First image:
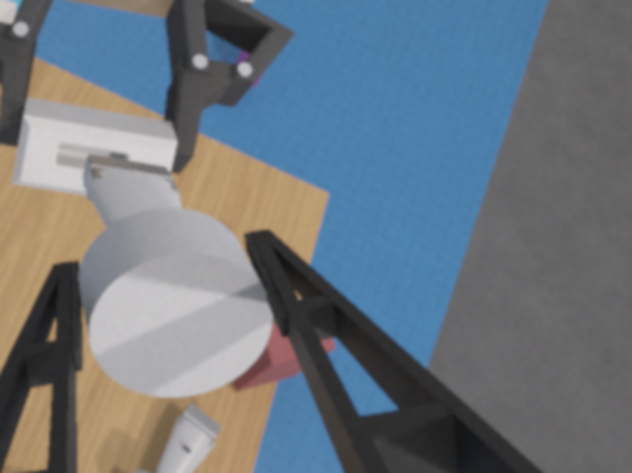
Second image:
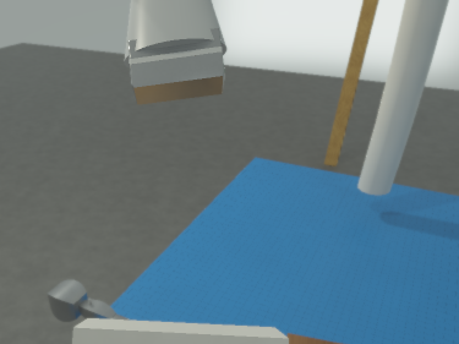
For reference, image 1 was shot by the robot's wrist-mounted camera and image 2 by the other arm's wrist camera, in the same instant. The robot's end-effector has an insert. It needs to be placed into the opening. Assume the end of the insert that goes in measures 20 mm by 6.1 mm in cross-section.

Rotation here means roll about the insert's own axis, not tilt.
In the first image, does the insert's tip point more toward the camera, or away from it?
away
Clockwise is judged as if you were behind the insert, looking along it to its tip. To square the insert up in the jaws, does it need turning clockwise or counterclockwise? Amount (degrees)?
counterclockwise, 23°
